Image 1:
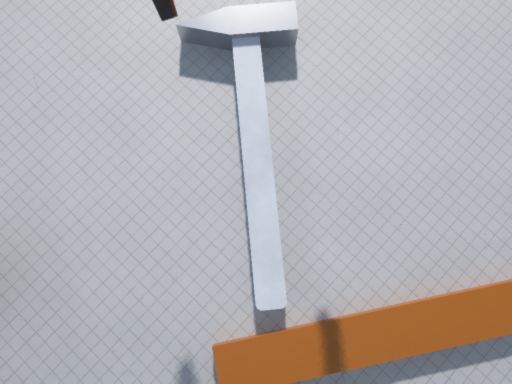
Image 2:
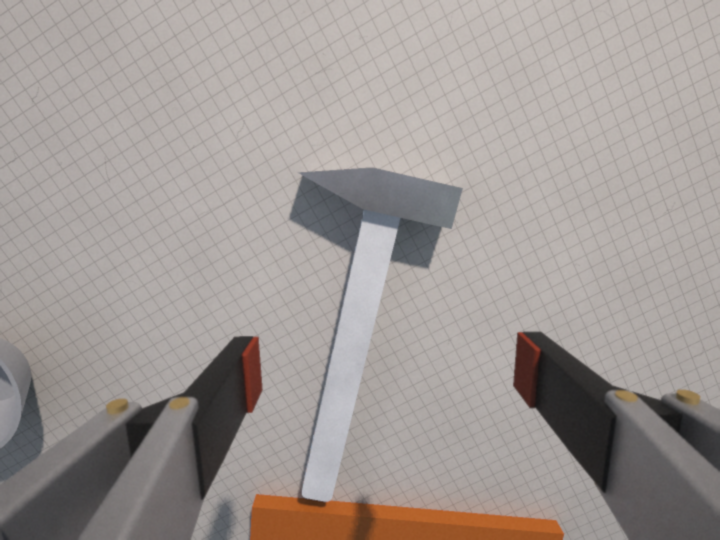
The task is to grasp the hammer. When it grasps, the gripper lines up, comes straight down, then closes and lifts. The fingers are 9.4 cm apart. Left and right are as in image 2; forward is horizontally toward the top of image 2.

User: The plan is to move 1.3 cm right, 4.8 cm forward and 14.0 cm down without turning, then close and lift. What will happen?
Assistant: It's held firmly, and lifts cleanly.

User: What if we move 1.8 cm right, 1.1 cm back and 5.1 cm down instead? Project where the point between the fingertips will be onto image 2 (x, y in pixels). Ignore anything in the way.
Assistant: [416, 336]

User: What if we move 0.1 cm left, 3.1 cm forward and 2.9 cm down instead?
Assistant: [382, 264]

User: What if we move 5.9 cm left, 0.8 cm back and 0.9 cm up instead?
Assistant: [221, 393]

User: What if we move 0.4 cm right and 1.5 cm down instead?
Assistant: [394, 344]

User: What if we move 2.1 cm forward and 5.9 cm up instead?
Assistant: [409, 394]

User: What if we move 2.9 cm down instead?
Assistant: [383, 332]

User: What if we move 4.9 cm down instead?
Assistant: [380, 316]

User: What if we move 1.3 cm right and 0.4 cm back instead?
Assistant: [421, 371]
